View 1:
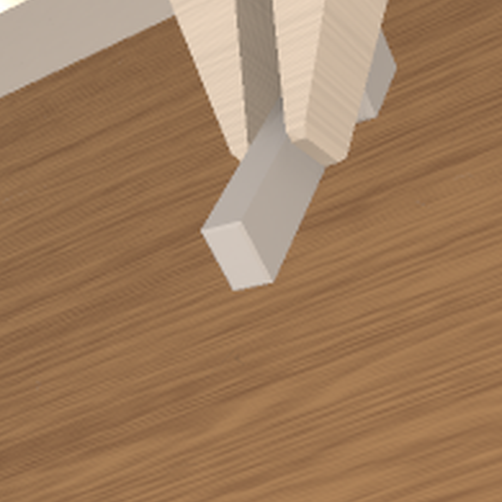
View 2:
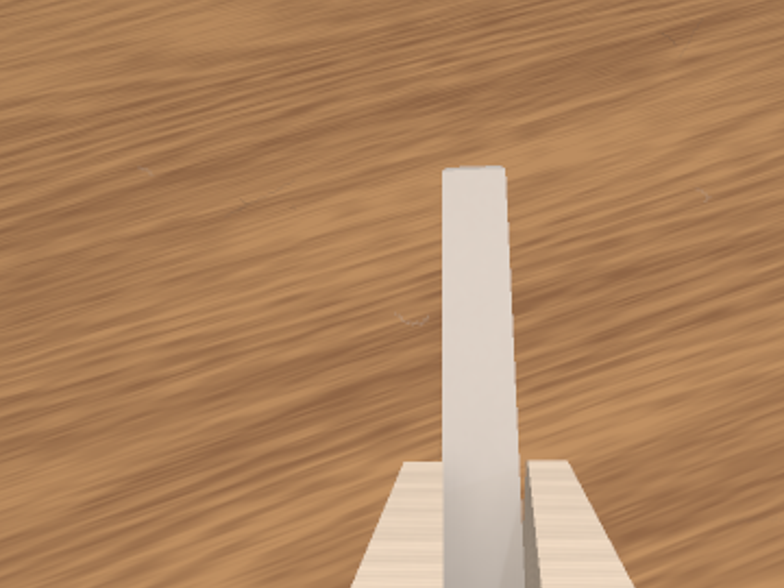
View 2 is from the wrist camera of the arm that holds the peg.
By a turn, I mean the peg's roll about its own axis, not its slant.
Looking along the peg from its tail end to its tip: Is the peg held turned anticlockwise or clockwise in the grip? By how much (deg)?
4° anticlockwise
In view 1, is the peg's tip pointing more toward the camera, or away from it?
toward
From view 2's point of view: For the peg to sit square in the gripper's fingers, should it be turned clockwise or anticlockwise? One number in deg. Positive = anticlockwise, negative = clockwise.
-4
